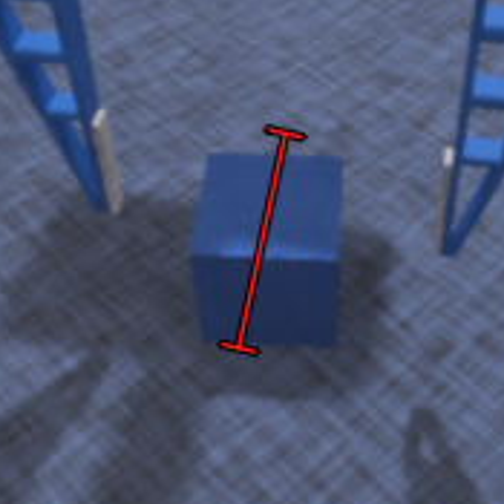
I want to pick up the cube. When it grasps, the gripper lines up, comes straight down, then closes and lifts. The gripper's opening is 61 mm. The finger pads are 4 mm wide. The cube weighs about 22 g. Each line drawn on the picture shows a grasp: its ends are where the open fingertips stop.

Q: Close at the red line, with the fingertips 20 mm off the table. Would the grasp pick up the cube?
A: Yes
